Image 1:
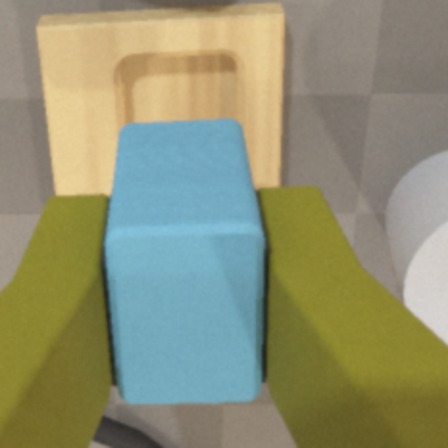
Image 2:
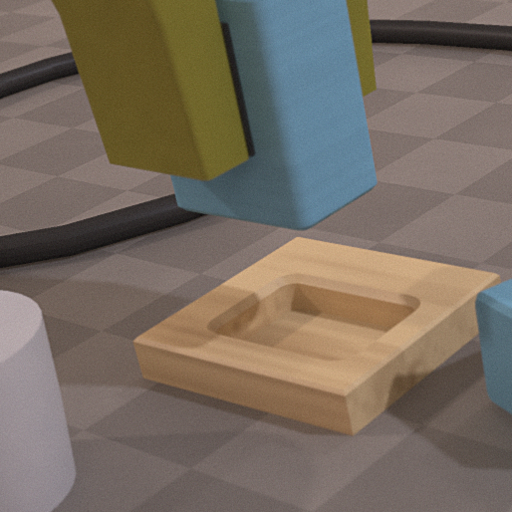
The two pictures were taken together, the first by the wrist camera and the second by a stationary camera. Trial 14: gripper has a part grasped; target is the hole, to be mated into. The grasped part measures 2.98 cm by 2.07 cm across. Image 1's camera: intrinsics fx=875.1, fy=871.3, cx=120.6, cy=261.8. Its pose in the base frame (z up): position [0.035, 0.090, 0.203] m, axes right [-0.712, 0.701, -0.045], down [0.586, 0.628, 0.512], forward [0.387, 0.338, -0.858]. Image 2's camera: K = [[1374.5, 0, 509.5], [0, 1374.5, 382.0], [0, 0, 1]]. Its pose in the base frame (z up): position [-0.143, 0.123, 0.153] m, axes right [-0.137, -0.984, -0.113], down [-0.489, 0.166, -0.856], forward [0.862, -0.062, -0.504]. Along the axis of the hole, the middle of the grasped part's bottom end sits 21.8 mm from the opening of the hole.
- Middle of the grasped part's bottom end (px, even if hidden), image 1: [182, 198]
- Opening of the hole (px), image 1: [181, 136]
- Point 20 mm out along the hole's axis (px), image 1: [182, 180]
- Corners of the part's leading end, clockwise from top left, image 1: [123, 126], [236, 121], [236, 265], [133, 268]
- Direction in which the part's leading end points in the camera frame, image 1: [0.05, -0.51, 0.86]
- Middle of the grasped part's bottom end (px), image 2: [278, 198]
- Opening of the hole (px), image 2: [313, 314]
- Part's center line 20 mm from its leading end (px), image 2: [254, 85]
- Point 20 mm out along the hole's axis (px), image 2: [291, 210]
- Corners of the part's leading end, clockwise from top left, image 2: [181, 209], [254, 168], [375, 187], [304, 231]
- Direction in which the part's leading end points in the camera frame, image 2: [0.11, 0.86, 0.50]
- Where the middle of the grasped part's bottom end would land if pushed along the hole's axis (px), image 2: [302, 311]
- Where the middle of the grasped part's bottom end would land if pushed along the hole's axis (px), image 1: [181, 148]
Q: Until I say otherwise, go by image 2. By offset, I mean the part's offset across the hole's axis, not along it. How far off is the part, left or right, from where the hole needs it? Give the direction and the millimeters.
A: 2 mm left
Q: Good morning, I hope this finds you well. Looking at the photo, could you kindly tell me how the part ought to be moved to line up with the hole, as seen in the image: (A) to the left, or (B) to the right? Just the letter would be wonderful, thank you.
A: B
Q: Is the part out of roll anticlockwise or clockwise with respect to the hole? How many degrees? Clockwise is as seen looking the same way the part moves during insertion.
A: 0°
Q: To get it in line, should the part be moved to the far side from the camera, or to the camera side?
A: To the camera side, 2 mm.
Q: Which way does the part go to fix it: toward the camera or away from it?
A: Toward the camera, 2 mm.
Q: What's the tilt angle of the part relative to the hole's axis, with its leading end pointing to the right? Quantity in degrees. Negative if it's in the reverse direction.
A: 0
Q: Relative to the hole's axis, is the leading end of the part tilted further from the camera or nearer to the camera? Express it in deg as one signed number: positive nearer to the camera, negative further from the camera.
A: 0
